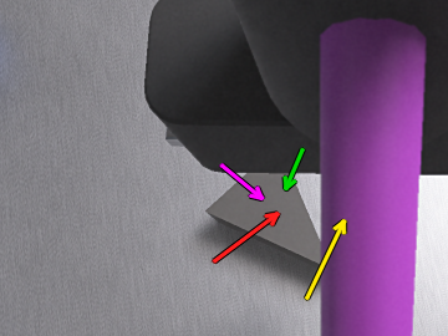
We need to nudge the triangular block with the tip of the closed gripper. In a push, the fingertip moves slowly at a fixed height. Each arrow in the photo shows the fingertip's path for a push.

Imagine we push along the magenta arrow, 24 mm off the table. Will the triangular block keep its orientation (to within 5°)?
Yes.
